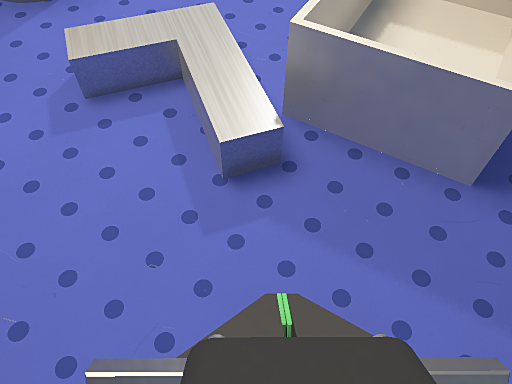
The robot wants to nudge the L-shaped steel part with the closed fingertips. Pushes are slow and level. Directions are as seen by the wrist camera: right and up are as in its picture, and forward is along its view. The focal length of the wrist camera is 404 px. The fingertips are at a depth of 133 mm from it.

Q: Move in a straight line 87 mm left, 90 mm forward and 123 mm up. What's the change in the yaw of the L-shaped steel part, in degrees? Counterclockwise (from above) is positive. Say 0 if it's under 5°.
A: -27
